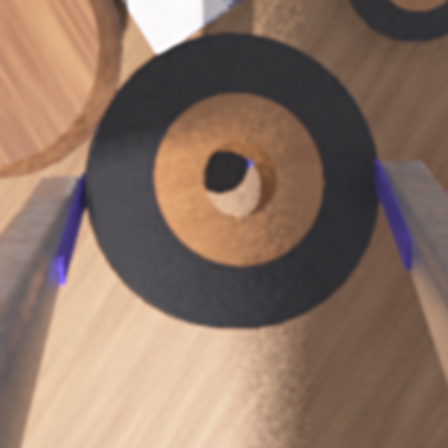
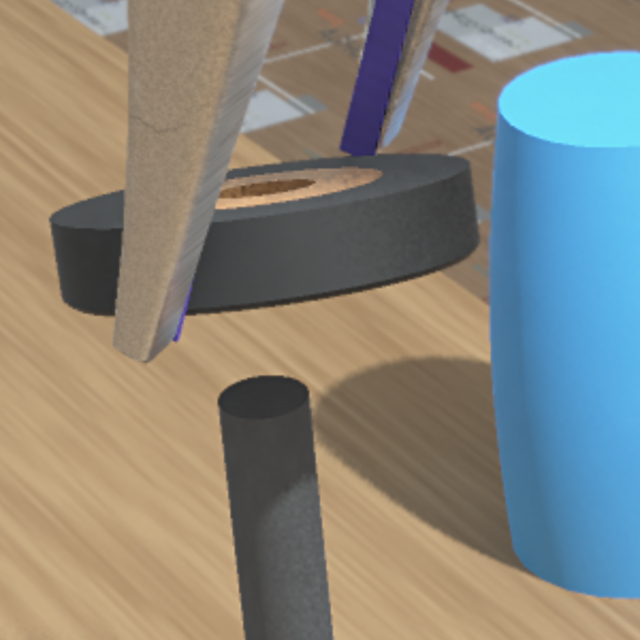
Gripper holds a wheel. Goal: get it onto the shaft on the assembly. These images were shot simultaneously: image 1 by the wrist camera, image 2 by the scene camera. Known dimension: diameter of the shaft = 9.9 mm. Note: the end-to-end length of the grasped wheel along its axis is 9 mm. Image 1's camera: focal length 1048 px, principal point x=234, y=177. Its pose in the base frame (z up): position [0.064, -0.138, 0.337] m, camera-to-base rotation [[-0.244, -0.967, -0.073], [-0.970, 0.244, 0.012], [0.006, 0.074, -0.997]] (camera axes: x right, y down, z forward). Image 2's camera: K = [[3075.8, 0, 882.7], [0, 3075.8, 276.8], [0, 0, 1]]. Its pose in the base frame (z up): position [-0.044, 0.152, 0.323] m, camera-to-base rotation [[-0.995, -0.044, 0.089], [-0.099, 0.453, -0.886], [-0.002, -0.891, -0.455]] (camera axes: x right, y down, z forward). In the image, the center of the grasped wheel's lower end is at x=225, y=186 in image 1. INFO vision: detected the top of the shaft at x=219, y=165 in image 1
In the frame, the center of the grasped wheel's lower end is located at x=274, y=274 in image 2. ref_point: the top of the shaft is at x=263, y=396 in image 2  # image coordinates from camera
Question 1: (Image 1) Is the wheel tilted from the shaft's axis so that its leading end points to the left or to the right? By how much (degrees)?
14° left
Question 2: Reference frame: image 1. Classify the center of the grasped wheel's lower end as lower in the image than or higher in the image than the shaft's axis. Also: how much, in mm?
2.3 mm lower
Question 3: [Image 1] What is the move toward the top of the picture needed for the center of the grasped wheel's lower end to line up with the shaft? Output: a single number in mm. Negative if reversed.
+2.3
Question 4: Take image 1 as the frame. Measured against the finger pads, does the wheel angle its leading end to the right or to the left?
left
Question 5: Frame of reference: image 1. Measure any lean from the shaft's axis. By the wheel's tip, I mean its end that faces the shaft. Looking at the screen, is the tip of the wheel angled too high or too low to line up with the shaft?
Too low
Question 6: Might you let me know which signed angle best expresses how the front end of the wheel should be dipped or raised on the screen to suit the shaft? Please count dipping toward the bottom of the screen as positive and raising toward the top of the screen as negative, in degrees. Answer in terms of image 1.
-11°
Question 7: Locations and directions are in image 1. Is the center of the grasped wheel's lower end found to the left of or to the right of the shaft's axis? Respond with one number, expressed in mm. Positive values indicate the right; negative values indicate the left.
+1.1
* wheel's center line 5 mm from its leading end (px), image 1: x=233, y=182
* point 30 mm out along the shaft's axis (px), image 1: x=218, y=178
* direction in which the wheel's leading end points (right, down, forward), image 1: [-0.24, 0.13, 0.96]
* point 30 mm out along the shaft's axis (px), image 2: x=237, y=147
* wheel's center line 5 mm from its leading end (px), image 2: x=268, y=228
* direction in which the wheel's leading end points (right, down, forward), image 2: [0.11, 0.98, 0.17]
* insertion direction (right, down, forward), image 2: [0.00, 0.89, 0.45]
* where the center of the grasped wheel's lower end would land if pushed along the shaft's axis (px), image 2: x=287, y=395
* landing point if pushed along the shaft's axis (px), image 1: x=225, y=178
